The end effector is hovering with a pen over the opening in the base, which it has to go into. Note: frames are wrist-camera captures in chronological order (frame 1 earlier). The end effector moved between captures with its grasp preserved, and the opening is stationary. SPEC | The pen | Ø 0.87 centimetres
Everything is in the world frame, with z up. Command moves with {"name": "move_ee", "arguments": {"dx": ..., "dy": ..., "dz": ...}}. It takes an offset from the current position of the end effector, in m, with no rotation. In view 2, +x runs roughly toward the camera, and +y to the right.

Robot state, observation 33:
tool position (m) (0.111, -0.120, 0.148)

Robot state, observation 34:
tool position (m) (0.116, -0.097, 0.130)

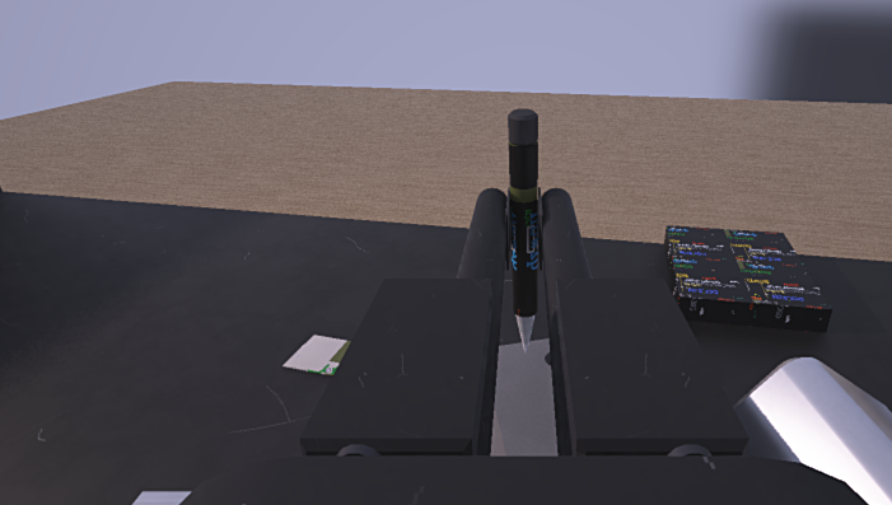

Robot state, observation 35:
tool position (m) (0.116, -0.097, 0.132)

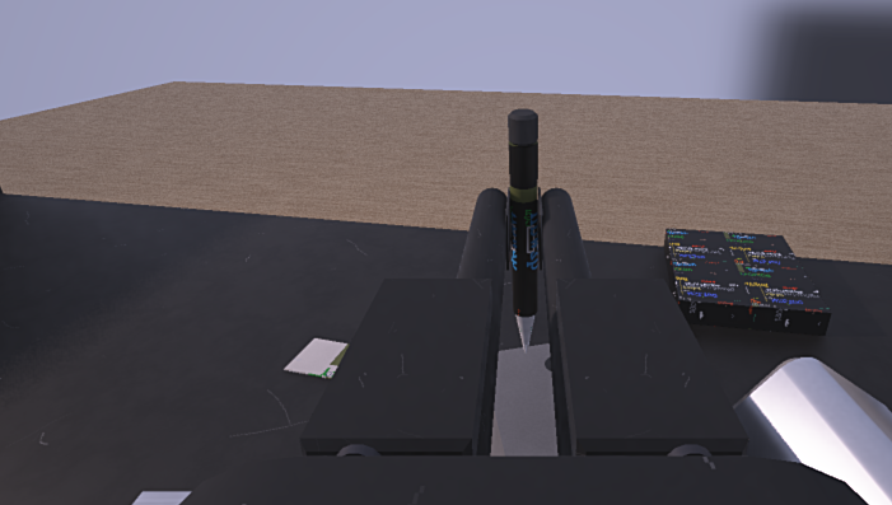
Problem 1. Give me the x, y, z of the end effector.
(0.116, -0.097, 0.132)

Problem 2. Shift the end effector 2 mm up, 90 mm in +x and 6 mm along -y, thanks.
{"name": "move_ee", "arguments": {"dx": 0.090, "dy": -0.006, "dz": 0.002}}

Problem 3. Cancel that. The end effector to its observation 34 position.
{"name": "move_ee", "arguments": {"dx": 0.000, "dy": 0.000, "dz": -0.002}}

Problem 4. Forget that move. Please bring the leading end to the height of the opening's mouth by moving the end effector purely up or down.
{"name": "move_ee", "arguments": {"dx": 0.000, "dy": 0.000, "dz": -0.007}}
